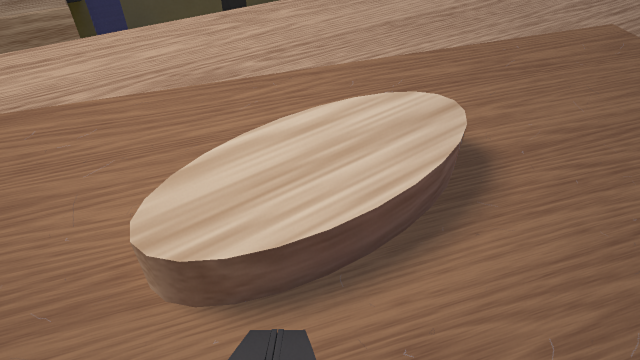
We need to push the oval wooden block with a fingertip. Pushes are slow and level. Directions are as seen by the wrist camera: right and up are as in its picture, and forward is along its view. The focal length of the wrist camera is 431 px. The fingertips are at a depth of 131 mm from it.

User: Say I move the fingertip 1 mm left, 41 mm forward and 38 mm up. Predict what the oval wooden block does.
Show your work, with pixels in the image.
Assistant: The push goes from (278, 336) to (284, 204).
In the image, it goes mostly up.
The center of mass is at (322, 181). Projected to the push's height, it's at (323, 168).
The push's line passes left of the center of mass.
Pushing up, left of the center of mass, turns it clockwise.
Answer: It slides, and turns clockwise by about 10° (seen from above).

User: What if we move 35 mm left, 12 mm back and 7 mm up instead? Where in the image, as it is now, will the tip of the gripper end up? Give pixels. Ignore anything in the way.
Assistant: (147, 327)

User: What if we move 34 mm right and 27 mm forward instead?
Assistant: (376, 309)

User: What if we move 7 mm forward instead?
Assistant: (280, 328)

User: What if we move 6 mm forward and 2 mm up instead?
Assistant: (279, 322)
